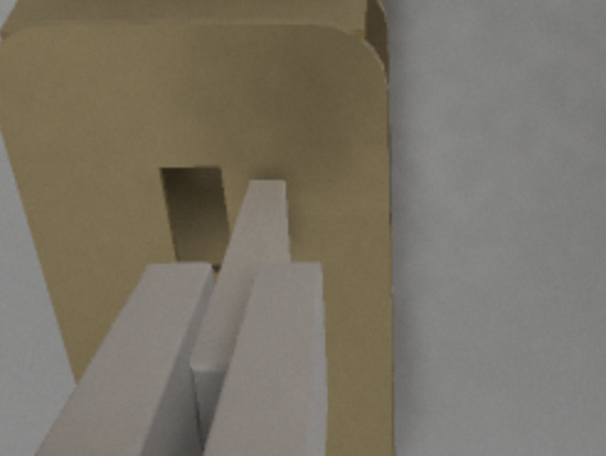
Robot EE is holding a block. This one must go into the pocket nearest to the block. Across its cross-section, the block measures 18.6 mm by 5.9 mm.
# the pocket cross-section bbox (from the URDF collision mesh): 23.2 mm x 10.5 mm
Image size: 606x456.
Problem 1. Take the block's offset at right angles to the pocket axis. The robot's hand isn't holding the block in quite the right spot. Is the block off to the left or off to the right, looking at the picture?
It's off to the right.

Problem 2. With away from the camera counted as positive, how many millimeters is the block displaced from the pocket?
-3.4 mm

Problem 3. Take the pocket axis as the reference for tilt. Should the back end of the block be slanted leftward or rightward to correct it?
It should be slanted rightward.

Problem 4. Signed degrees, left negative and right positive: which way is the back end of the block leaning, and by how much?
-4°

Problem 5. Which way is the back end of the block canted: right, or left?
It's canted left.

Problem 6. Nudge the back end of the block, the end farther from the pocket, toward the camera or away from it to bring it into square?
Away from it

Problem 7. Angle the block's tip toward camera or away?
toward

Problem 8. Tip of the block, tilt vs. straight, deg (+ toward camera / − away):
-8°
